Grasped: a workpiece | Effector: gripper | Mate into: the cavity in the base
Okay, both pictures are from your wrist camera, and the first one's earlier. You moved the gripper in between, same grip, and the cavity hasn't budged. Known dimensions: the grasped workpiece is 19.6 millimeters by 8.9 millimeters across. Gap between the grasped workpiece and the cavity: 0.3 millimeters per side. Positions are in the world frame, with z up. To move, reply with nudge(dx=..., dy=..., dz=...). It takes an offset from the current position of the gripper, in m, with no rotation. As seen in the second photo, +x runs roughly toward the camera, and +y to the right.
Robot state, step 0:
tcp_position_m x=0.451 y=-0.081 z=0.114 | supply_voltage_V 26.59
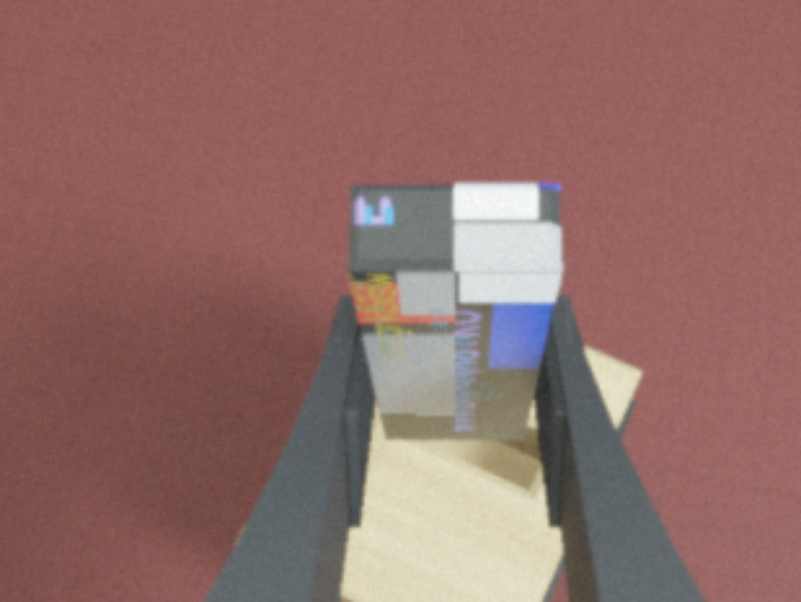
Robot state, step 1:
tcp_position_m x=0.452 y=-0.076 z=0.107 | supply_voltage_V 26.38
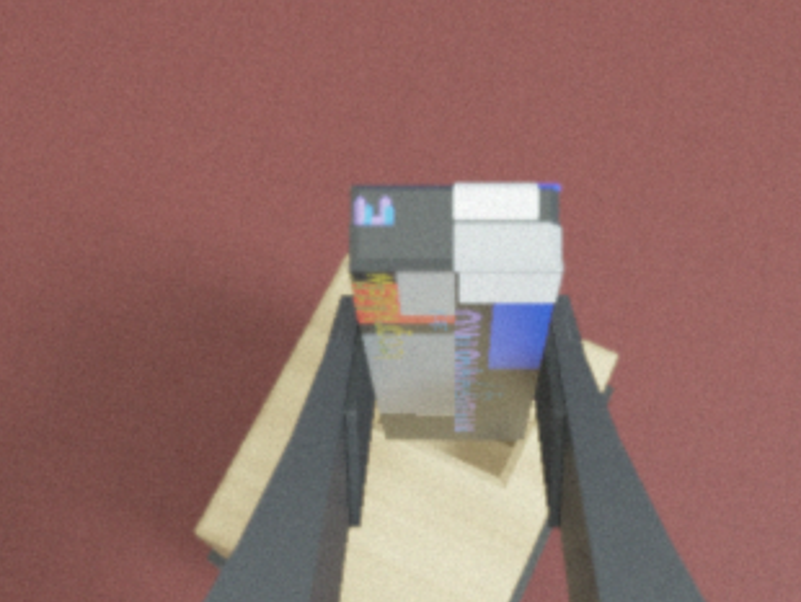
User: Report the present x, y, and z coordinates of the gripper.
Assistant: x=0.452 y=-0.076 z=0.107
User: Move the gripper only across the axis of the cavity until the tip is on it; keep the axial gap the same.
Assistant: nudge(dx=-0.001, dy=0.000, dz=0.000)
